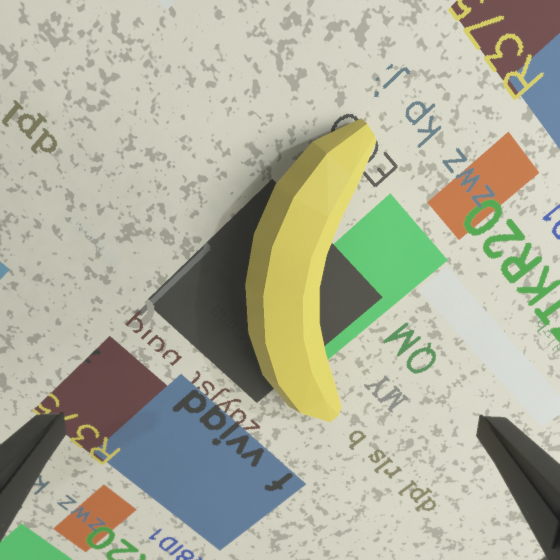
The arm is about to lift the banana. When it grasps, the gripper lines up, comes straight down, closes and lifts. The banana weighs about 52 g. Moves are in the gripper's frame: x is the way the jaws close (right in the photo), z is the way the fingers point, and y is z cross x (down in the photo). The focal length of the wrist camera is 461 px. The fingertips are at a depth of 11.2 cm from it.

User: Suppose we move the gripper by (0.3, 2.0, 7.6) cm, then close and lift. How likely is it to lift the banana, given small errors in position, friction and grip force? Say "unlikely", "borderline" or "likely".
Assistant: borderline
